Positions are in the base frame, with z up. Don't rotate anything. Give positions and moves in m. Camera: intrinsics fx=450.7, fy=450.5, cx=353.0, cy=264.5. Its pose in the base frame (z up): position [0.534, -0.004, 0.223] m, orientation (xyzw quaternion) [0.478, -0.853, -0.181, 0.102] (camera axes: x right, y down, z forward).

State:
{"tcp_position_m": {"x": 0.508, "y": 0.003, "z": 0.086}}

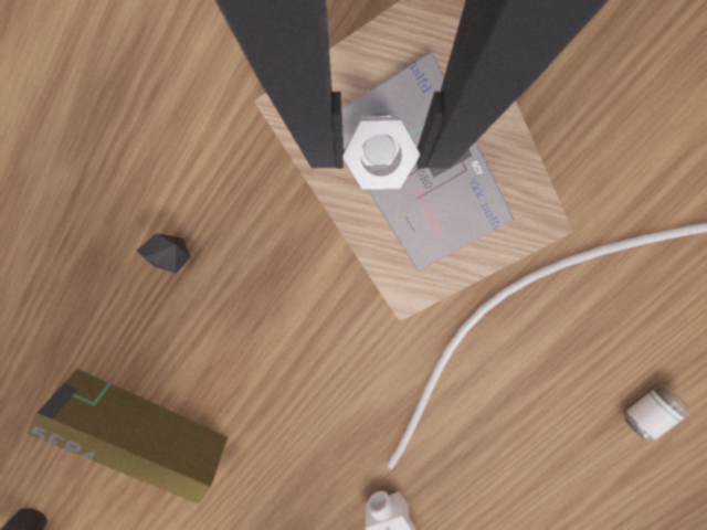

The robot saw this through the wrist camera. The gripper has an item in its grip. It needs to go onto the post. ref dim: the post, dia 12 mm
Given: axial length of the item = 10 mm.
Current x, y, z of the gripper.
{"x": 0.508, "y": 0.003, "z": 0.086}
